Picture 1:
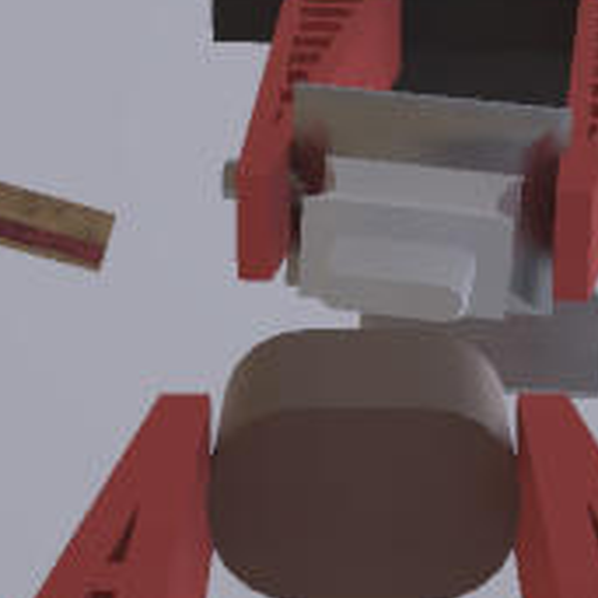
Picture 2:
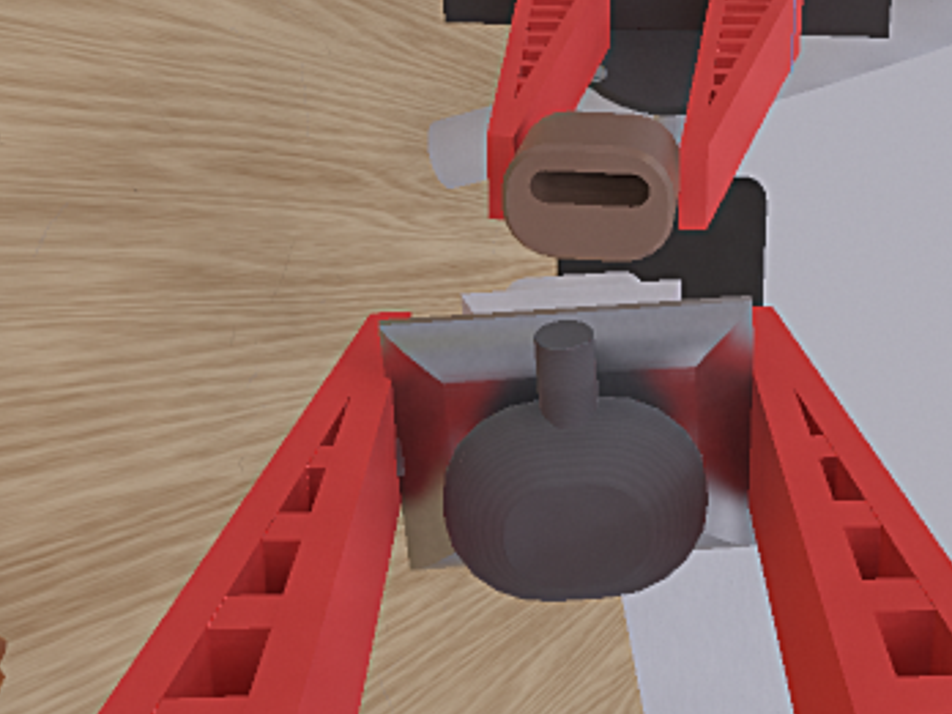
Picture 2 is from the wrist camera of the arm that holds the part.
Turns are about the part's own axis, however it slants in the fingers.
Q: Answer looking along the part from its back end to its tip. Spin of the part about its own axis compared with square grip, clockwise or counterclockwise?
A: Counterclockwise
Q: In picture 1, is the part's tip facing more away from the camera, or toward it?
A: Toward
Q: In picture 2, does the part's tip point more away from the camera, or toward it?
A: Away
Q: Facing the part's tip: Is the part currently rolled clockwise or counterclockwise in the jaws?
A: Clockwise
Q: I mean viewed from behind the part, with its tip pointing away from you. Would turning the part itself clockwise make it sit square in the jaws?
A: Yes
